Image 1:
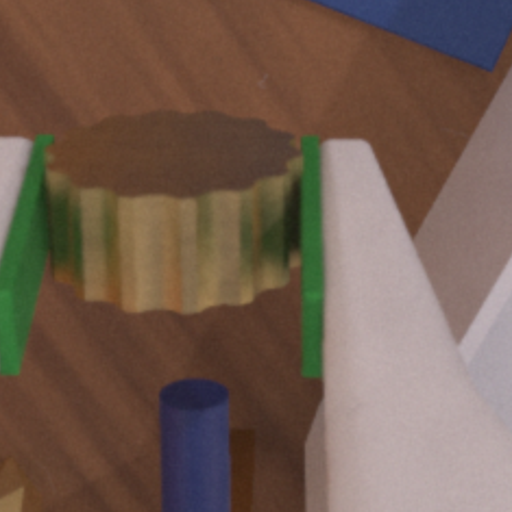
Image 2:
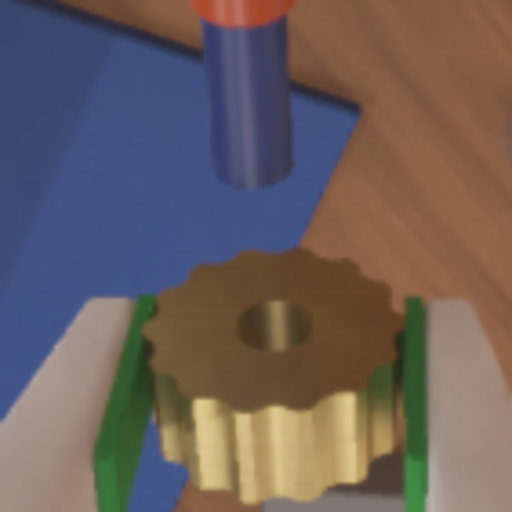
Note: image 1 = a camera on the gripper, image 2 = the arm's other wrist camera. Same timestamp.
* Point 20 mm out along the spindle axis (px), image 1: (191, 239)
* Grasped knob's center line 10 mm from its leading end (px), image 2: (278, 393)
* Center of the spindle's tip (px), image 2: (253, 165)
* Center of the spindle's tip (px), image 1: (193, 394)
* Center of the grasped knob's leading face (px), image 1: (176, 257)

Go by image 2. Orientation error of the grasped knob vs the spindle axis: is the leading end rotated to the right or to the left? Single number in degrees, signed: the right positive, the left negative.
0
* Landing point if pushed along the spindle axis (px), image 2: (266, 185)
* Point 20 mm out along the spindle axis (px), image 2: (262, 310)
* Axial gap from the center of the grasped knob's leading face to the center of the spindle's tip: 19.1 mm
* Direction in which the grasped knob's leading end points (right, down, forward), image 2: [0.00, -0.79, -0.61]

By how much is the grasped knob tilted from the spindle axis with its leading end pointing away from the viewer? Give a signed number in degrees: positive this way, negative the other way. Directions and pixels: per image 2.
2

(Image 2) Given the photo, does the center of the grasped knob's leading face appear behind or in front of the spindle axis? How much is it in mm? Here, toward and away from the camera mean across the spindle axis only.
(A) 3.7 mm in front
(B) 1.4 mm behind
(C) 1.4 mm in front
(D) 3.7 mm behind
A

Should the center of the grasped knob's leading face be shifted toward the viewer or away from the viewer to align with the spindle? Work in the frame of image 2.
Away
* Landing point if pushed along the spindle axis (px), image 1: (178, 407)
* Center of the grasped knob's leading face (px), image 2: (274, 325)
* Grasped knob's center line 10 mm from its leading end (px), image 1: (174, 176)
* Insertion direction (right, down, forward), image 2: [0.00, -0.77, -0.64]

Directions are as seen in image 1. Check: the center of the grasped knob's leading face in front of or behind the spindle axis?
In front

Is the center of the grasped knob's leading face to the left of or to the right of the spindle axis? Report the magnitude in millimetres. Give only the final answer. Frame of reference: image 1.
Left, 1.8 mm

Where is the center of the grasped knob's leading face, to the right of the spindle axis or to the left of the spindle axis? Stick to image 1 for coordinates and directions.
Left
